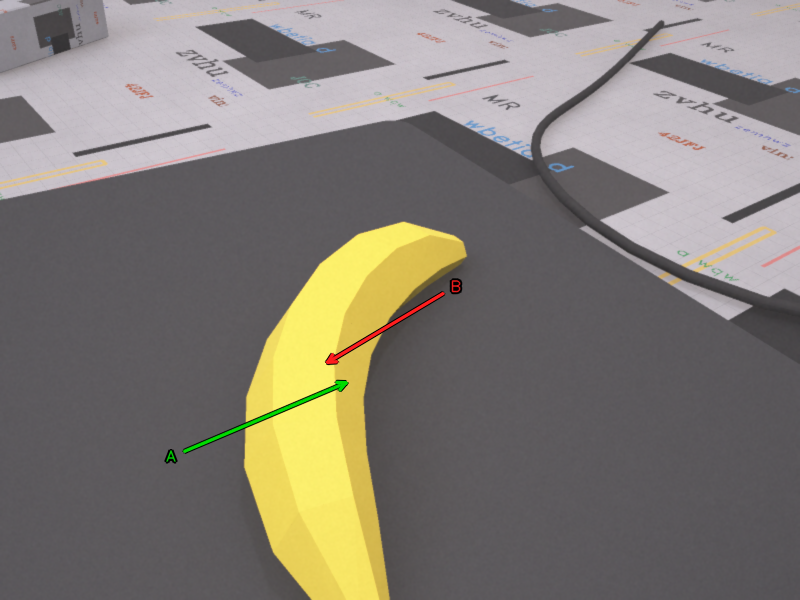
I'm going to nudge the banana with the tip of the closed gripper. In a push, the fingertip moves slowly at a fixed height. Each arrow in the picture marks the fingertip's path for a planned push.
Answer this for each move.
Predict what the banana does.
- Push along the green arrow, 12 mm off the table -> It slides, and turns counterclockwise by about 15° (seen from above).
